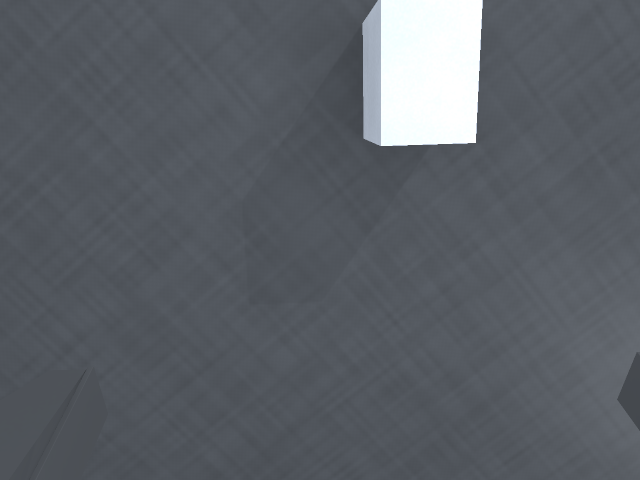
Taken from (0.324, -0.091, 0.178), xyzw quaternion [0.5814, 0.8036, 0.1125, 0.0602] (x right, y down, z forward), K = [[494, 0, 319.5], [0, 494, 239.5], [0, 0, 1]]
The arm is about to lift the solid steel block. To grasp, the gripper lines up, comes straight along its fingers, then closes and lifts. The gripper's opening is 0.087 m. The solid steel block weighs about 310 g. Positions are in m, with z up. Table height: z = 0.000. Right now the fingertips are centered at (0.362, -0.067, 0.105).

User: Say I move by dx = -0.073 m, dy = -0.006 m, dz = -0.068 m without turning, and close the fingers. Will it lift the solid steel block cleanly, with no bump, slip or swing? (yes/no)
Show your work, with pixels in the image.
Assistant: Open fingertips: (239, 2) and (569, 1)
Their height above the table: 0.037 m
Way in: clear.
The fingers overlap it by 0.004 m from their tips.
Width at the pads: 0.027 m
Once gripped, the pads press on it head-on.
Weight: about 310 g
Center of mass: (413, 77)
The pads can hold that.
Answer: yes
